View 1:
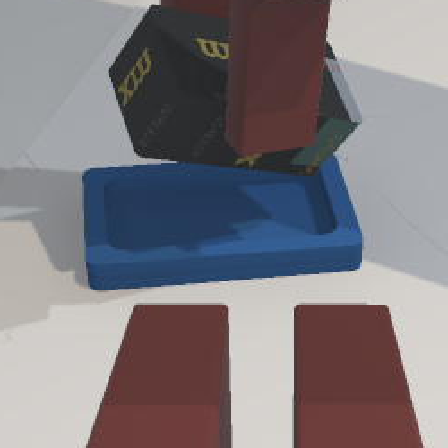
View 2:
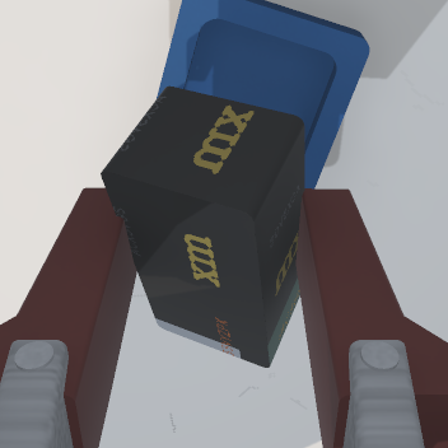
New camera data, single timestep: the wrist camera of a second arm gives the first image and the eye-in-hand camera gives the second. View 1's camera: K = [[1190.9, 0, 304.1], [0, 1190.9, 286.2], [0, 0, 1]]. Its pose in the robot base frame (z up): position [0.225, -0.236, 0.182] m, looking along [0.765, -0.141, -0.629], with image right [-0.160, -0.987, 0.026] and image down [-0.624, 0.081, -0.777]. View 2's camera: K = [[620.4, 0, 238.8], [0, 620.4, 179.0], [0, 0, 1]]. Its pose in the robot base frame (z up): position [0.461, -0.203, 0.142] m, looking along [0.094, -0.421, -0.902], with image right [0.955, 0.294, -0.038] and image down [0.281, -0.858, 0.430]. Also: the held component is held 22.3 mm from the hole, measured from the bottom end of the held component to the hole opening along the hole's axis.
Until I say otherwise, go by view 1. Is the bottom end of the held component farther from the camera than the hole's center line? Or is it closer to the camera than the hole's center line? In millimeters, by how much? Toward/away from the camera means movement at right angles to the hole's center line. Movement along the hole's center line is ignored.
2.5 mm farther

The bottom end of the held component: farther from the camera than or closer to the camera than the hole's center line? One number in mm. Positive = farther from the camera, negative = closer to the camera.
2.5

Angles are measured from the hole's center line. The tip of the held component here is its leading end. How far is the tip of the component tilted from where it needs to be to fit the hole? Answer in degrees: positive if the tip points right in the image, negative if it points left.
-30°

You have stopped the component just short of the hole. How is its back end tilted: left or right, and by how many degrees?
Right, 30°

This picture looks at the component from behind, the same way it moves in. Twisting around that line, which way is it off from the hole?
Counterclockwise.

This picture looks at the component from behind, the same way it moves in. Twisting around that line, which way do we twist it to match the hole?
Clockwise.

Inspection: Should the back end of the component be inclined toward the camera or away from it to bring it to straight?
The back end should be inclined 13° away from the camera.

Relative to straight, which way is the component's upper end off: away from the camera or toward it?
Its upper end is off toward the camera.
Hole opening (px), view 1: (218, 205)
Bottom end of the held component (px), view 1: (215, 124)
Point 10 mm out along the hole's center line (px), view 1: (217, 171)
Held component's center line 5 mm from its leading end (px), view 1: (225, 110)
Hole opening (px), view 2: (235, 151)
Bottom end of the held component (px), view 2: (243, 197)
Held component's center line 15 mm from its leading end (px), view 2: (211, 255)
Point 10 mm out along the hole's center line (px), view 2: (233, 169)
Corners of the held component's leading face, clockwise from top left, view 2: (162, 84), (304, 117), (305, 286), (201, 251)
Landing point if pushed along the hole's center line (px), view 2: (246, 154)
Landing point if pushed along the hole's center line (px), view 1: (216, 199)
